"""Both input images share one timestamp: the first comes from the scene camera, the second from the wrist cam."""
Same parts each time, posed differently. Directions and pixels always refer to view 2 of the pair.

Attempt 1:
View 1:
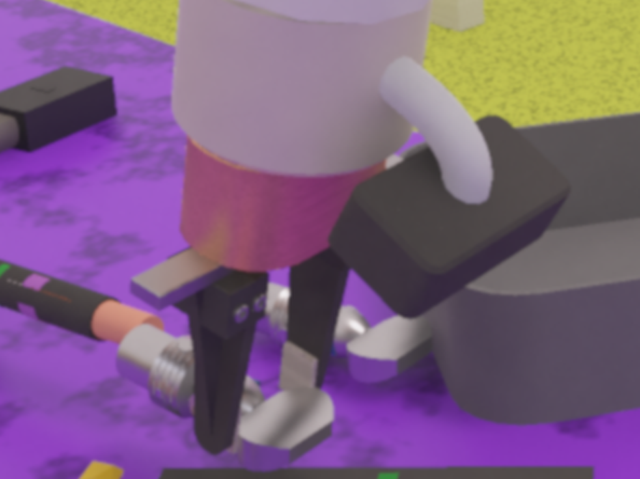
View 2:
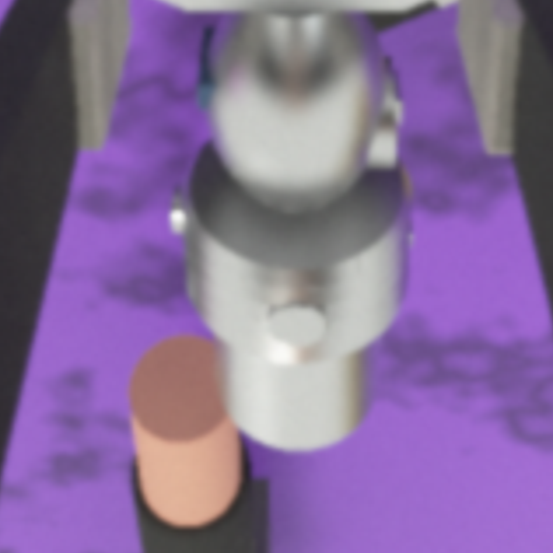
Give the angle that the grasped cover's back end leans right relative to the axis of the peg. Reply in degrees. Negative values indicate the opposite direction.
0

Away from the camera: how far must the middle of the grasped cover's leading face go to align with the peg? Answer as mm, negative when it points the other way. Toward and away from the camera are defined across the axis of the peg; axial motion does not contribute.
4.2

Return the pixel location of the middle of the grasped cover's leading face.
[297, 372]

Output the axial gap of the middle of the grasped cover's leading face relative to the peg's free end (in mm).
9.2 mm

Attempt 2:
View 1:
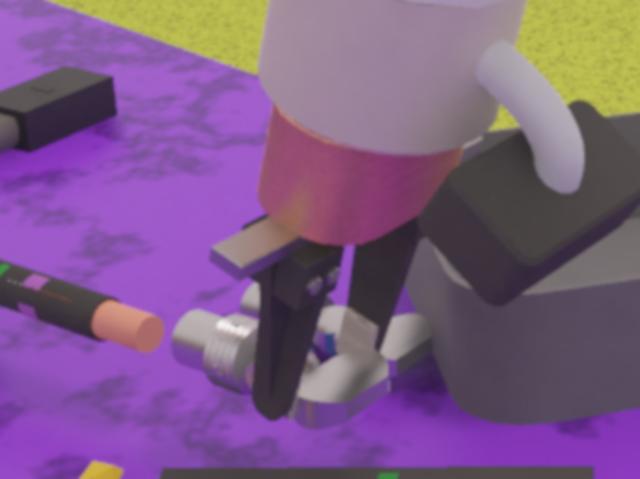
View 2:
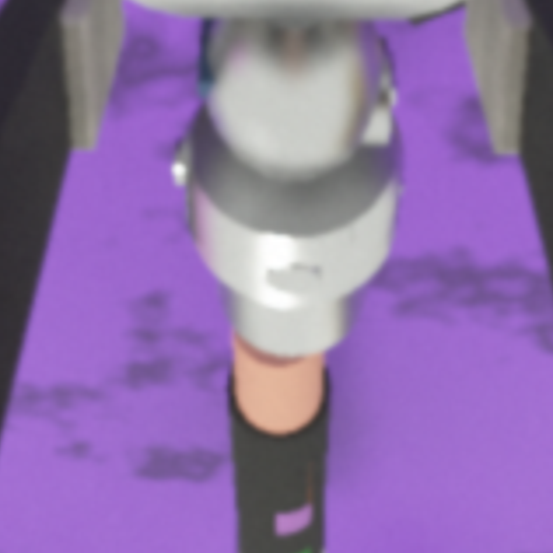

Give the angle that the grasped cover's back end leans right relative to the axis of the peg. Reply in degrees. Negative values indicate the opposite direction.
0

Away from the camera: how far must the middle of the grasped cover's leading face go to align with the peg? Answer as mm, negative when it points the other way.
6.2

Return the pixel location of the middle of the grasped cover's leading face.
[292, 279]

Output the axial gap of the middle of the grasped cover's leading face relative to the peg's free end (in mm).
23.4 mm

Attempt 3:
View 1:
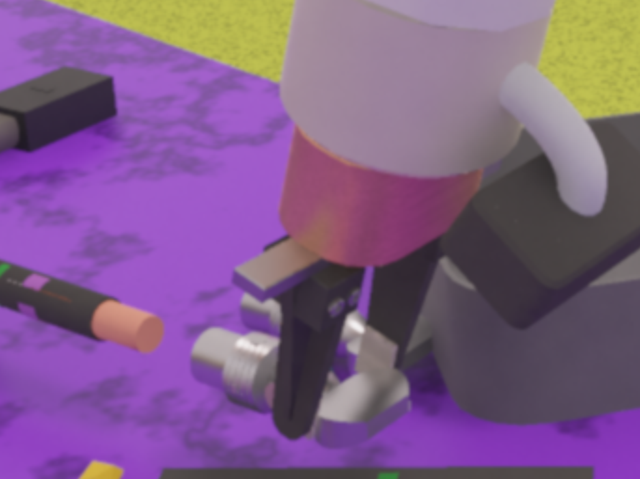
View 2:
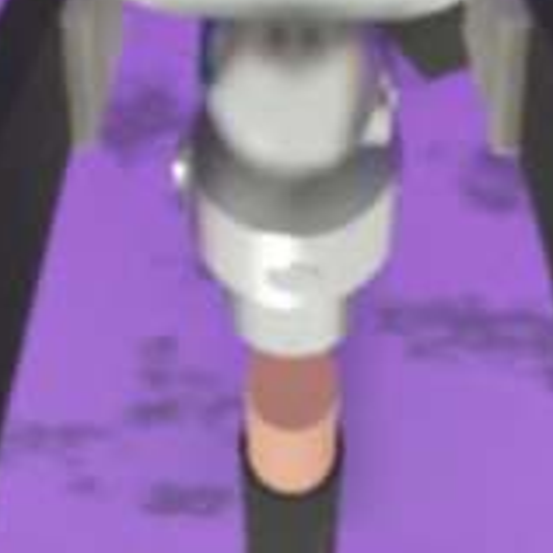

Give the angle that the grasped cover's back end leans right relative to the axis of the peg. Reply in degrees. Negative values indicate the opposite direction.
0

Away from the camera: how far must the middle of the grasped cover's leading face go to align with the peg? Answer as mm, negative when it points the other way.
0.0

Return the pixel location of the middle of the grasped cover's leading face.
[292, 279]

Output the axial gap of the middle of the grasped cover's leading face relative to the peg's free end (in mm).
29.5 mm

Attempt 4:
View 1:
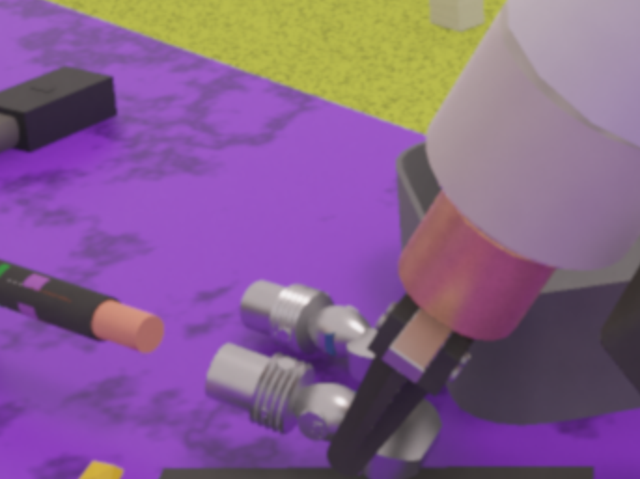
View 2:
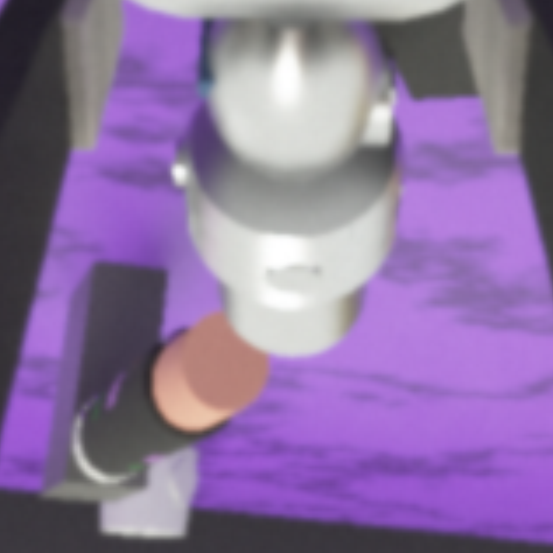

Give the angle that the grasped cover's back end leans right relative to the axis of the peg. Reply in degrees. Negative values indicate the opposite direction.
-16

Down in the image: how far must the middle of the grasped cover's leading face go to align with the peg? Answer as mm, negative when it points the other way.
4.6

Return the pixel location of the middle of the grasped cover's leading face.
[292, 279]

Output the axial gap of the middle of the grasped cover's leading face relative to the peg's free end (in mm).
33.0 mm
